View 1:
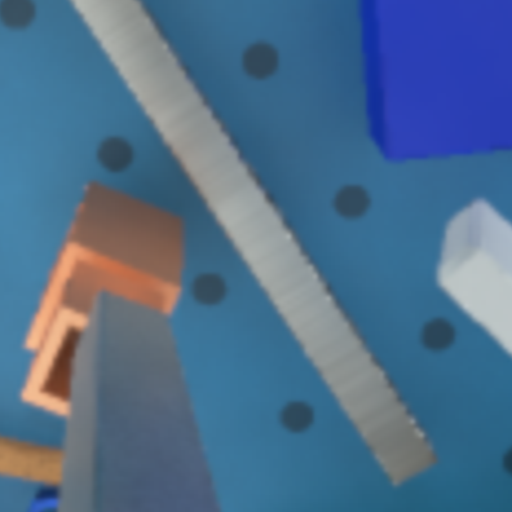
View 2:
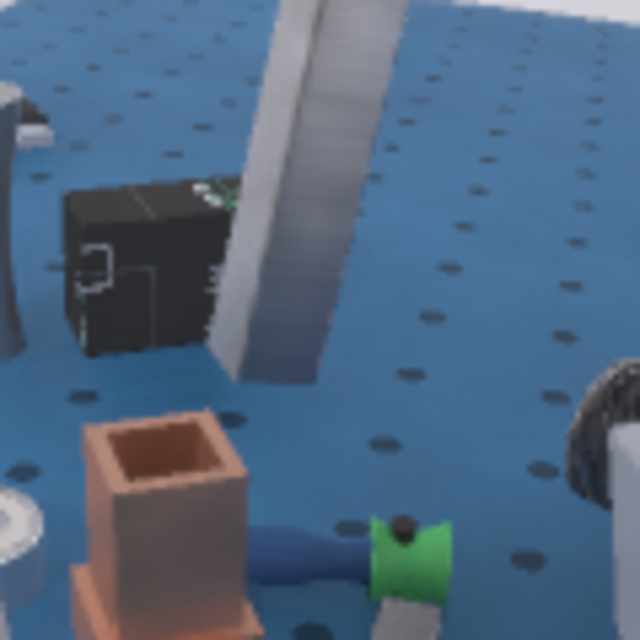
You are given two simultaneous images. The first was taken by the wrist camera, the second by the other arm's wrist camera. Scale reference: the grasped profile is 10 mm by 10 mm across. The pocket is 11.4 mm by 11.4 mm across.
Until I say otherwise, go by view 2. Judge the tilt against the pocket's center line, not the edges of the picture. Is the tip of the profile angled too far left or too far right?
Too far left

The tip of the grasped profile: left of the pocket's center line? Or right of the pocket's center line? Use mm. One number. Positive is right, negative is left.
+10.8

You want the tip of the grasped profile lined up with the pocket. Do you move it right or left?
left

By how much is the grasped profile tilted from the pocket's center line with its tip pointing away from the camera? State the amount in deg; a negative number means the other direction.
-3.0

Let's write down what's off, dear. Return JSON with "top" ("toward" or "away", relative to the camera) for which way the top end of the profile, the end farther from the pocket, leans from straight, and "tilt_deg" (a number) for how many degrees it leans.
{"top": "away", "tilt_deg": 3.0}

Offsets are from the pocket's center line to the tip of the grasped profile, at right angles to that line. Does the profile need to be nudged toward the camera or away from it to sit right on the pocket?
Toward it

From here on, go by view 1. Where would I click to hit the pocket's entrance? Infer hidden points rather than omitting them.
(90, 373)

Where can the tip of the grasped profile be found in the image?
(121, 336)

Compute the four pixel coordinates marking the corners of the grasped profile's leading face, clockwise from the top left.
(99, 288), (169, 314), (143, 383), (72, 358)

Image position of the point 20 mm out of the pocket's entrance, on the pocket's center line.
(76, 440)

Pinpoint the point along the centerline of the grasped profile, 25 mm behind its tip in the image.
(124, 388)

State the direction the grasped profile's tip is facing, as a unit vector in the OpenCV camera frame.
[-0.05, -0.08, 1.00]

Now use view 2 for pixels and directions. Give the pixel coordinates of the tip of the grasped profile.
(260, 363)

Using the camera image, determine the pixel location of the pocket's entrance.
(163, 450)

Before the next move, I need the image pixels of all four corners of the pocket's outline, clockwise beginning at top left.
(104, 432), (197, 420), (226, 468), (127, 482)

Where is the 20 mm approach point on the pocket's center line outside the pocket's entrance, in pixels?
(163, 287)

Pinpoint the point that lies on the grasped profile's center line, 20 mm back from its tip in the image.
(299, 195)

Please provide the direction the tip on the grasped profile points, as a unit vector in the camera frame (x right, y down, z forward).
[-0.19, 0.85, 0.49]

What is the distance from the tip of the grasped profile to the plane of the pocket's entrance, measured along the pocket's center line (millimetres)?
9.8

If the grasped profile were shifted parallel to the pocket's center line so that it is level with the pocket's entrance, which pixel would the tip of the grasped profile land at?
(258, 440)

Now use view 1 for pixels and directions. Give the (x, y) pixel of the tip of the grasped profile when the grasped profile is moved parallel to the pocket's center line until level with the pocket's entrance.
(125, 308)
